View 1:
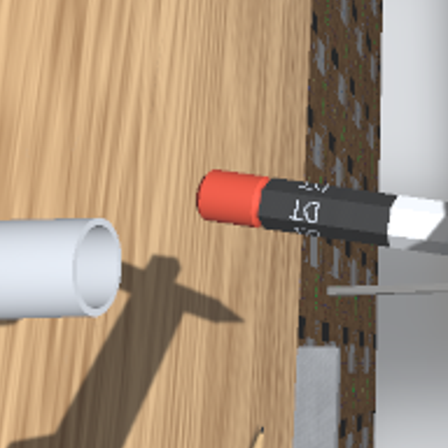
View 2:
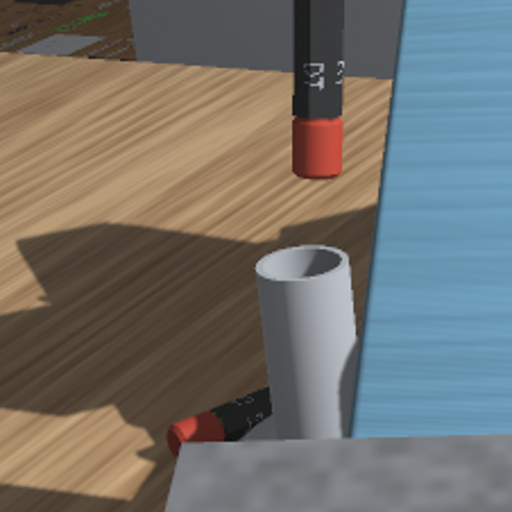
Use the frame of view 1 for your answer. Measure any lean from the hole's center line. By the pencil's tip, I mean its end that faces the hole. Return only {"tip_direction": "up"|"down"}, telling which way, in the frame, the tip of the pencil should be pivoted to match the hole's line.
{"tip_direction": "down"}

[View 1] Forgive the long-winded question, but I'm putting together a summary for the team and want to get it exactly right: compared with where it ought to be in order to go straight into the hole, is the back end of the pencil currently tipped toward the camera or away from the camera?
Toward

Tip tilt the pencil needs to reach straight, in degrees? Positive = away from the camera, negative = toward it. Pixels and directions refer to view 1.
-3.2°

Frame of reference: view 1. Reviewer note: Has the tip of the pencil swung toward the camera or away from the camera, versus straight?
The tip has swung 3.2° away from the camera.

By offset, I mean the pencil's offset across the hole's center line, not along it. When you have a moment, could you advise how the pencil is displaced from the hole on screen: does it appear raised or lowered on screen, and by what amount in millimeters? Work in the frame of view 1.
Raised, 12 mm

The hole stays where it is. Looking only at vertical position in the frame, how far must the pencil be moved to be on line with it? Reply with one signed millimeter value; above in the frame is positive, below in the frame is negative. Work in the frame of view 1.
-12 mm

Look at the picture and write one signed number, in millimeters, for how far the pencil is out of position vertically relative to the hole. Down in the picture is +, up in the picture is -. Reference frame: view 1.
-12 mm

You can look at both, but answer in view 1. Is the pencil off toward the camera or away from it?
toward

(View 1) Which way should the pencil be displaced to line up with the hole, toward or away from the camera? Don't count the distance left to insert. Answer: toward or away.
away
